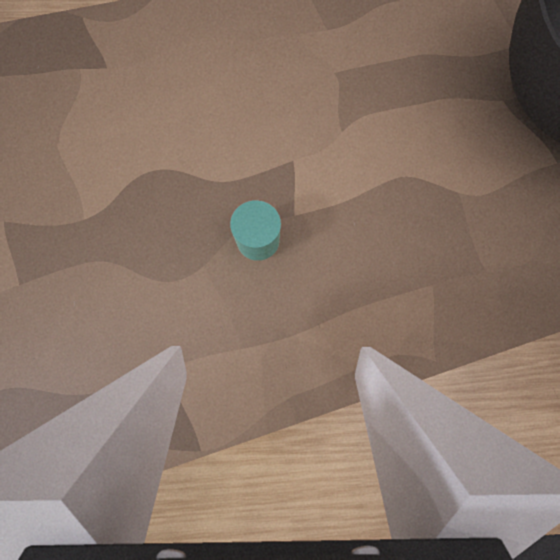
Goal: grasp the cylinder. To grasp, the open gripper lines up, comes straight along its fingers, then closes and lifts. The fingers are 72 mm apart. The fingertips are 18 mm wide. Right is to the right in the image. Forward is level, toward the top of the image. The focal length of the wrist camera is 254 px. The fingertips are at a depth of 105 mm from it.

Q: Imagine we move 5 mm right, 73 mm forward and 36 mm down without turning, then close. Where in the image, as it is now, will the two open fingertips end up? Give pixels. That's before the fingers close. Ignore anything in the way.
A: (220, 228) and (338, 230)

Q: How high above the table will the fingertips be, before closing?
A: 11 mm

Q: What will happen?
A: It's held firmly, and lifts cleanly.
